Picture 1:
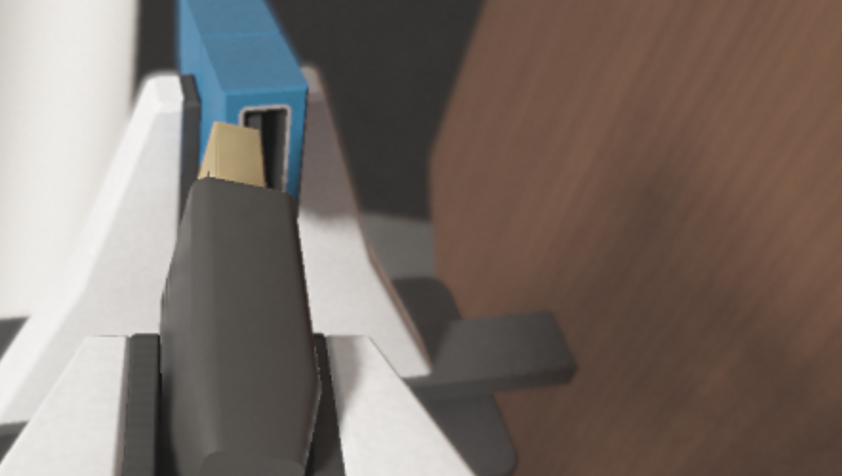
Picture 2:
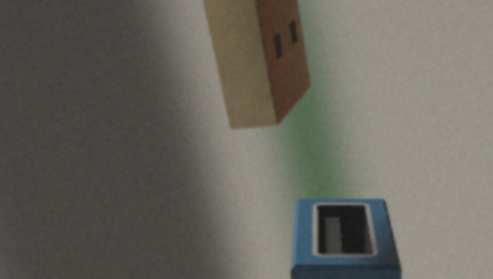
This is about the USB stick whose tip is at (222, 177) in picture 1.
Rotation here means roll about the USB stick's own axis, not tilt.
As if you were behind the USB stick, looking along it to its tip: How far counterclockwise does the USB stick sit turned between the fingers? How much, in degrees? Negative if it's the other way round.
-13

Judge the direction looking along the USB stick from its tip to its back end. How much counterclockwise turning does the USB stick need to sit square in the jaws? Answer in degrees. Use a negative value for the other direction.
-13
